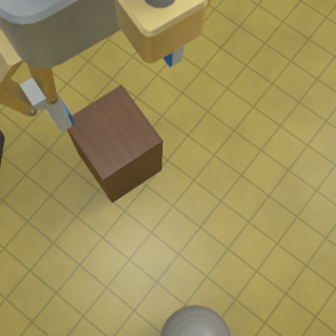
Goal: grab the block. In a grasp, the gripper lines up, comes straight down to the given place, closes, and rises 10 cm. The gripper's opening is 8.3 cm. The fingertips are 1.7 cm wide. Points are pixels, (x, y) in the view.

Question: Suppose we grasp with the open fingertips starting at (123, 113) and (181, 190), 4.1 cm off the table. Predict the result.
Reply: A finger hits the block on the way in.
